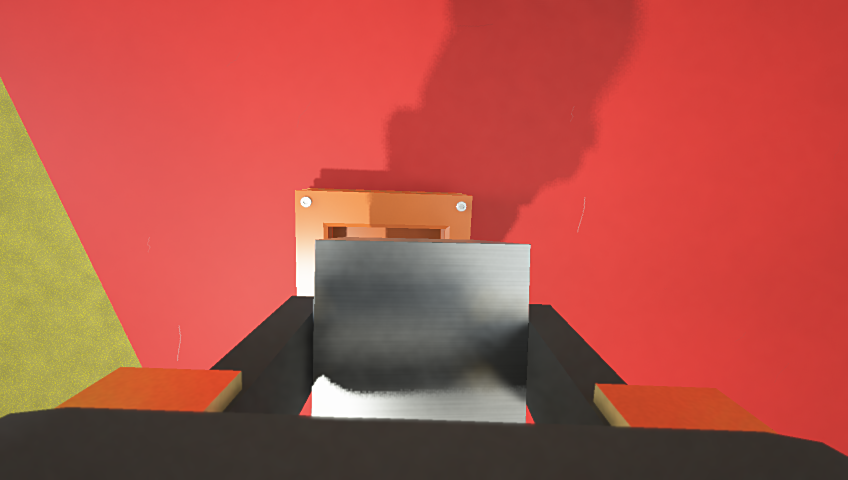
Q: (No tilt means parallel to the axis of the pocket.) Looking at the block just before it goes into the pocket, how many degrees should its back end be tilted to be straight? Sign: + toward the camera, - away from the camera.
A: -8.7°
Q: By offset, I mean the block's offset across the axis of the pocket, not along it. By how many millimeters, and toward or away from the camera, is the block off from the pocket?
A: 2 mm toward the camera.
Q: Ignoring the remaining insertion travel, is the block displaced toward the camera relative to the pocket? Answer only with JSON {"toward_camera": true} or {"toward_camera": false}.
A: {"toward_camera": true}
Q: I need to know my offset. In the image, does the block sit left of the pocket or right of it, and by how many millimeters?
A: Right of it, 10 mm
